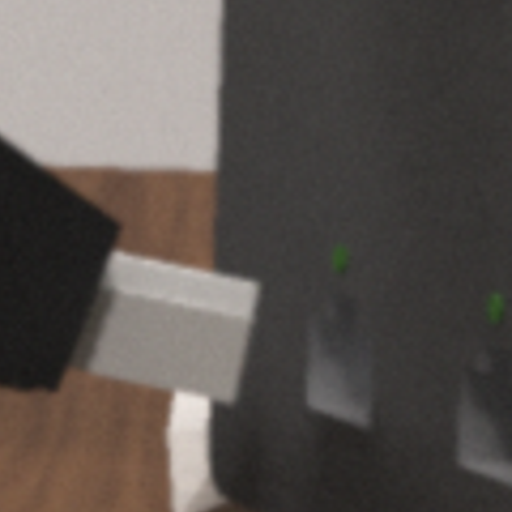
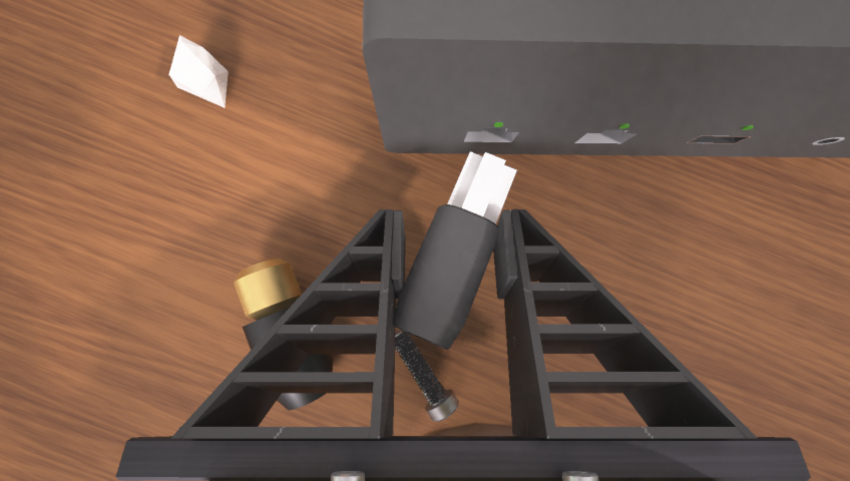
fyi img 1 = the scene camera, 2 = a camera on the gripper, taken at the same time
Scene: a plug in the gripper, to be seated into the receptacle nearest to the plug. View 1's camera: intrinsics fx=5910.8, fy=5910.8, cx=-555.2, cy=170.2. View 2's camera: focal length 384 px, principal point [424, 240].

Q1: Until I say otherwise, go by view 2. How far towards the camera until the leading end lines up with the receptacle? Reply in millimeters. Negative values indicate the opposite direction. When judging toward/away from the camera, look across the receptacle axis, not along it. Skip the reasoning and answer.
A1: -1
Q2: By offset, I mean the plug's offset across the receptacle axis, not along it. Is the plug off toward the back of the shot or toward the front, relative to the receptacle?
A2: Toward the front
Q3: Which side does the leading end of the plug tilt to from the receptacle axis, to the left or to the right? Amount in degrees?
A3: 20.5° right
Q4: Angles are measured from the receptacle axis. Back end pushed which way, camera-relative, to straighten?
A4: Away from the camera.
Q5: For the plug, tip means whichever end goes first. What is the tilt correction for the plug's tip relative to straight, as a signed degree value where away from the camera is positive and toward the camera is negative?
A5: -15.7°
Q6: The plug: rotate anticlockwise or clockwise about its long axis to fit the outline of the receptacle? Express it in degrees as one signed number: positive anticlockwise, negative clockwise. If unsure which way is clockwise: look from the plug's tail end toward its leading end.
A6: -2.0
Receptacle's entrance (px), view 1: [339, 370]
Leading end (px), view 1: [245, 356]
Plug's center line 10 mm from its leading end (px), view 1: [116, 328]
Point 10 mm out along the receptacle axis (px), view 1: [217, 372]
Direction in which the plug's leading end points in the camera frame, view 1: [0.97, 0.21, -0.14]
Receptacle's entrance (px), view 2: [490, 137]
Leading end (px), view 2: [490, 166]
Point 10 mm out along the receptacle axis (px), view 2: [491, 177]
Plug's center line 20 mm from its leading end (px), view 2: [460, 239]
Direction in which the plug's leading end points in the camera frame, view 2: [0.39, -0.88, 0.26]
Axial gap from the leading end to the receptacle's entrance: 8 mm
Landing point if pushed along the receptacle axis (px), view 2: [490, 135]
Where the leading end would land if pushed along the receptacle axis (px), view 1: [338, 354]
